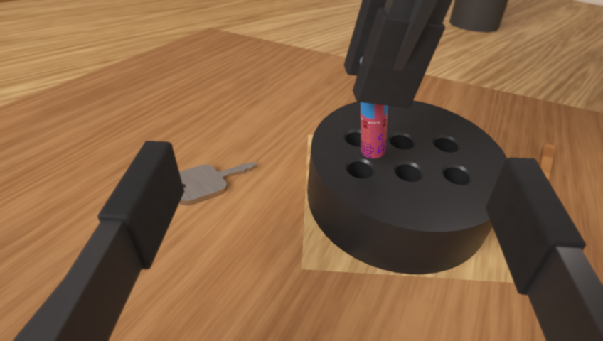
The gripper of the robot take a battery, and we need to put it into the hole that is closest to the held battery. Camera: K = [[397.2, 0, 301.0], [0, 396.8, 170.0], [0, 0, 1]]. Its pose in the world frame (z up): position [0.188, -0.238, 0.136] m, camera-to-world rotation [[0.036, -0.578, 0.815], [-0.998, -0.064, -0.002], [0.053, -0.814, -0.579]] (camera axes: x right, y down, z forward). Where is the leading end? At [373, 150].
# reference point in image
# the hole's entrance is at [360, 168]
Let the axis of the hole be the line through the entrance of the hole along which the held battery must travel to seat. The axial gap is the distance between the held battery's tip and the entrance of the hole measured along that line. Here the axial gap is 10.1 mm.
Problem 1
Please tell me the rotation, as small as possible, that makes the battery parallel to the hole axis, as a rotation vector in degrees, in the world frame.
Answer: [9, 2, 1]
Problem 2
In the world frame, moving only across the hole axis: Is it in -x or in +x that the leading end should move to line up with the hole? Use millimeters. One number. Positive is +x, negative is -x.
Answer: -1
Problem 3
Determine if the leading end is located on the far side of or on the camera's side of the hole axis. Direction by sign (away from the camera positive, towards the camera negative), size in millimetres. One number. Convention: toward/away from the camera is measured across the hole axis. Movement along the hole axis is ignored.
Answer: +2
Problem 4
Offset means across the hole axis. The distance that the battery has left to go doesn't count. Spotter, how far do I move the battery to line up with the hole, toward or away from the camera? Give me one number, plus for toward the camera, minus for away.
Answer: +2 mm
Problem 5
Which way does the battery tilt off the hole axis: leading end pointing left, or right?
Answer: right
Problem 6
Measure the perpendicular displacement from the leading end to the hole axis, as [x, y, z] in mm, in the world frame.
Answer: [-0.7, 4.1, -0.1]
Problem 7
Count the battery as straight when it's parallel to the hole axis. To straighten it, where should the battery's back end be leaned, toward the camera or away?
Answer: It should be leaned away from the camera.
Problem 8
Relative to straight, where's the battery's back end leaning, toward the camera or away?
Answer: It's leaning toward the camera.
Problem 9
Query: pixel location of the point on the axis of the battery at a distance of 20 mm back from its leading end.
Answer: [373, 113]
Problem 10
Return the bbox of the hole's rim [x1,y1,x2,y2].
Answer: [347, 159, 373, 177]
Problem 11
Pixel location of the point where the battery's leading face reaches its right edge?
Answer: [385, 151]
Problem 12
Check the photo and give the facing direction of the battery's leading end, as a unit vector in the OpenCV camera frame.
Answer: [0.11, 0.70, 0.70]
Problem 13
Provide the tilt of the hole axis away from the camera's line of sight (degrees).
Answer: 48 deg
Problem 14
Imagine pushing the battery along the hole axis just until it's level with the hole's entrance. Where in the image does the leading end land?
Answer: [369, 167]
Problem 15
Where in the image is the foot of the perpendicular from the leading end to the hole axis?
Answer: [363, 151]
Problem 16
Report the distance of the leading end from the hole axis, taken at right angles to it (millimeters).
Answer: 4 mm
